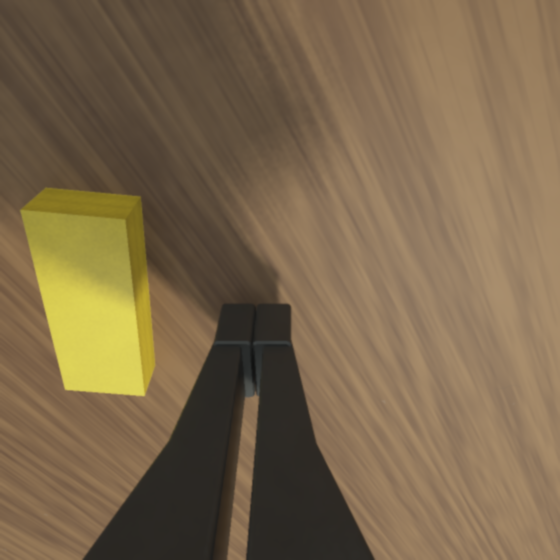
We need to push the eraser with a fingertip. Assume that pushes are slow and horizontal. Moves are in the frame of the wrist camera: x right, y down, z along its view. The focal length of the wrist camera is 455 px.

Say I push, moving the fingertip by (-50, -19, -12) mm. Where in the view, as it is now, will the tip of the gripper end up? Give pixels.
(63, 260)

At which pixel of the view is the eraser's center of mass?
(99, 301)

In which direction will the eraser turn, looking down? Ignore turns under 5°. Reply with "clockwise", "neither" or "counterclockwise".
counterclockwise
